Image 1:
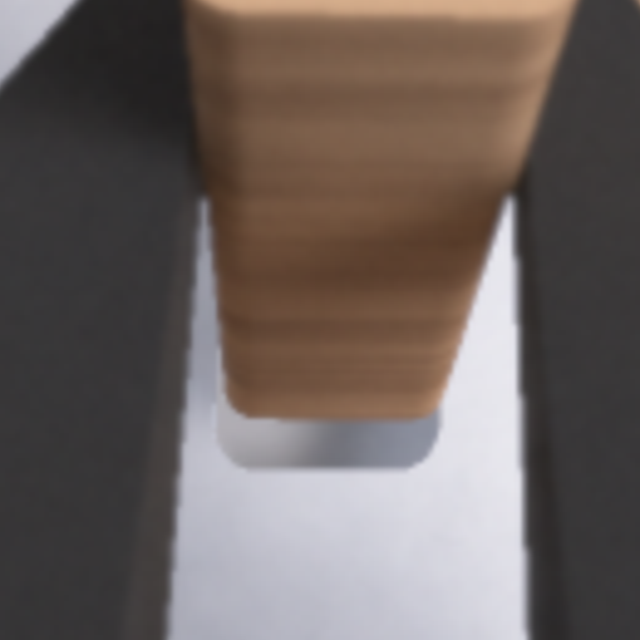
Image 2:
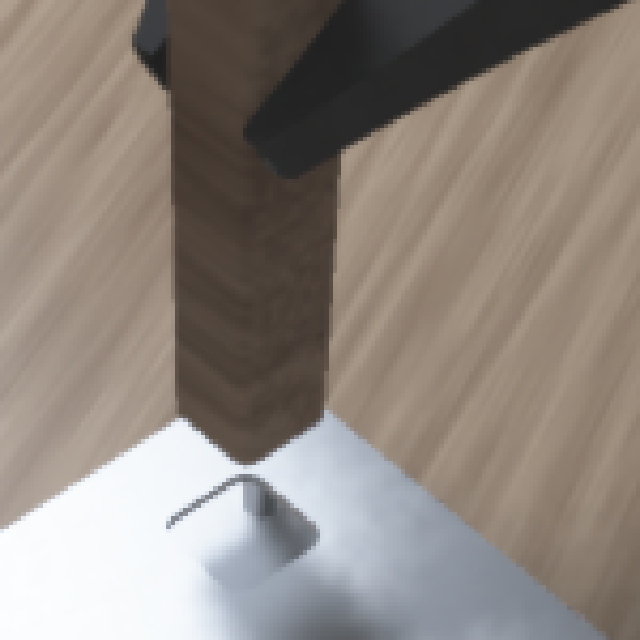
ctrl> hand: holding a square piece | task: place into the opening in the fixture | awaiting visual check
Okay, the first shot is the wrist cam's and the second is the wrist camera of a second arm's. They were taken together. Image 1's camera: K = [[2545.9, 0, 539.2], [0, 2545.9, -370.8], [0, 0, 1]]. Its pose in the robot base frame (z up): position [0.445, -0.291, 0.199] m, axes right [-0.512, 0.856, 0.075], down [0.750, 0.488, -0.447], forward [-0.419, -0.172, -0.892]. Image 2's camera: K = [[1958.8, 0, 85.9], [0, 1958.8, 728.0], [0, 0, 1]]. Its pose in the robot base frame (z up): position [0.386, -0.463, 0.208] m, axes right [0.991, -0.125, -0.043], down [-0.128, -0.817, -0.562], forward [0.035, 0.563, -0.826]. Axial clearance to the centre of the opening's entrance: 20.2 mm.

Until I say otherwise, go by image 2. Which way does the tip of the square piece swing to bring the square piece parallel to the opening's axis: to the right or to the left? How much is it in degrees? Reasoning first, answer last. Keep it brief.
Tip at x=250, y=411
50 mm back along its center line: x=258, y=37
If it were straight, that would be at x=264, y=41
The difference has a component of 5.8 px to the left
At about 10.66 px/mm, that's 5.8 / 10.66 = 0.5 mm
Its rear end leans asin(0.5 / 50) = 1° that way, so its tip points to the right
Answer: left, 1 degree
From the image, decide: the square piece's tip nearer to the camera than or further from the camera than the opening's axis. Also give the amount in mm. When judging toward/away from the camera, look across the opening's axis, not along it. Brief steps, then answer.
Tip at x=250, y=411, opening at x=242, y=531
Gap along the axis ≈ 20.2 mm
Pushed straight in, it lands at x=245, y=525
Its miss has a component of 6.2 px further from the camera
Scale that way ≈ 6.23 px/mm
Offset = 6.2 / 6.23 = 1.0 mm
Answer: further, 1.0 mm
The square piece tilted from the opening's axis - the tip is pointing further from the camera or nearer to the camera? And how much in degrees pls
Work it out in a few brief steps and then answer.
If it were straight, the square piece would be seen about 43° from end-on
It's seen about 44° from end-on
Its rear end leans 44 - 43 = 1° further from the camera, so its tip points nearer to the camera
Answer: nearer, 1 degree
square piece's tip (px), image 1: x=337, y=307
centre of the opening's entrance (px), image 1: x=329, y=354
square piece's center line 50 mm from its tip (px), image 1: x=361, y=66
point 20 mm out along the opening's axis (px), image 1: x=330, y=291
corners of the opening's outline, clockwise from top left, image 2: x=156, y=526, x=248, y=466, x=329, y=536, x=236, y=599
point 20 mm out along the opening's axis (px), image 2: x=246, y=418
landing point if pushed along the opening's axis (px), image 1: x=336, y=369
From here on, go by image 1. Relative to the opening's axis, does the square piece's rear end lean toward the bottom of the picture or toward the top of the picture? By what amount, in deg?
0 degrees
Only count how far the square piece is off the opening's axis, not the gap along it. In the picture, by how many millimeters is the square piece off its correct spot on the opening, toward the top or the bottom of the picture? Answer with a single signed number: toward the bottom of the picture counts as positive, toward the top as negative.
+1.0 mm
